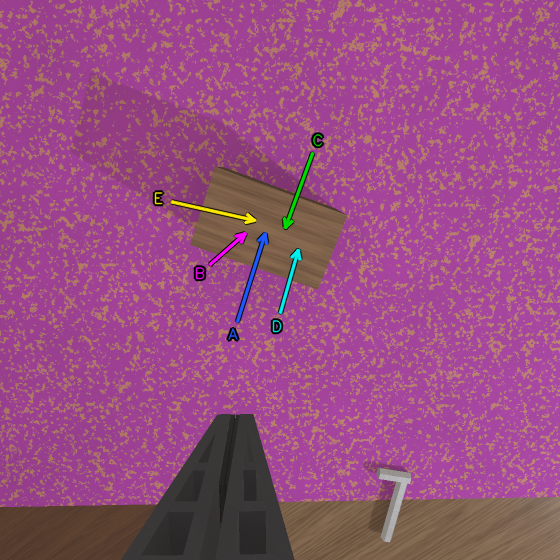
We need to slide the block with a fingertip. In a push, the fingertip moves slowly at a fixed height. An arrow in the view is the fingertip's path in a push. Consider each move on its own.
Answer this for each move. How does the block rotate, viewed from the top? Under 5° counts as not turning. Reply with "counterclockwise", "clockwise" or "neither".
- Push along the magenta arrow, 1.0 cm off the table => clockwise
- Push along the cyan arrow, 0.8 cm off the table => counterclockwise
